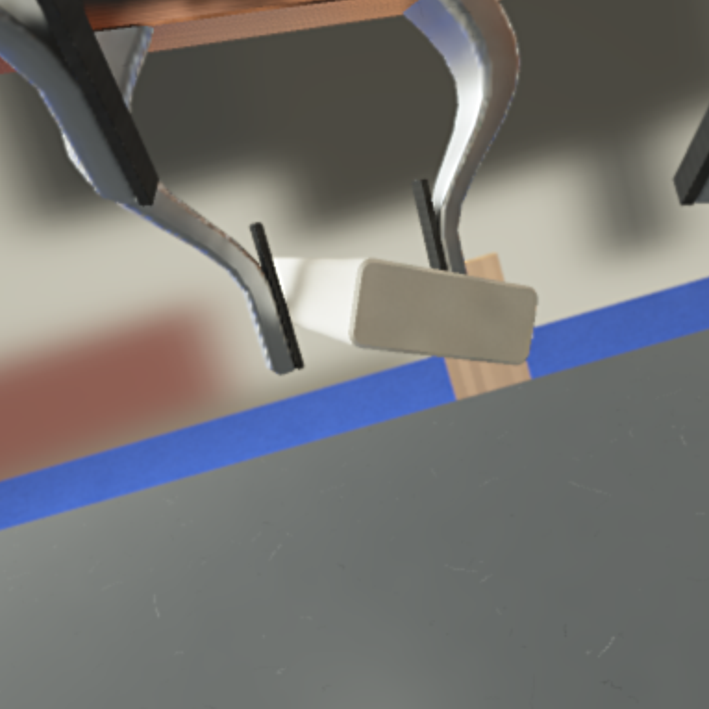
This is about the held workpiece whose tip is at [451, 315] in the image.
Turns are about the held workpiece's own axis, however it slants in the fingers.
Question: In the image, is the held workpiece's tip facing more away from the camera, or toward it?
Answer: toward
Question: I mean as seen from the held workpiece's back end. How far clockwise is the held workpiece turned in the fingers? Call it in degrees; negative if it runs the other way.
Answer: -25
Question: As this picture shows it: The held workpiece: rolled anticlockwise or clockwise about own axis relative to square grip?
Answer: clockwise
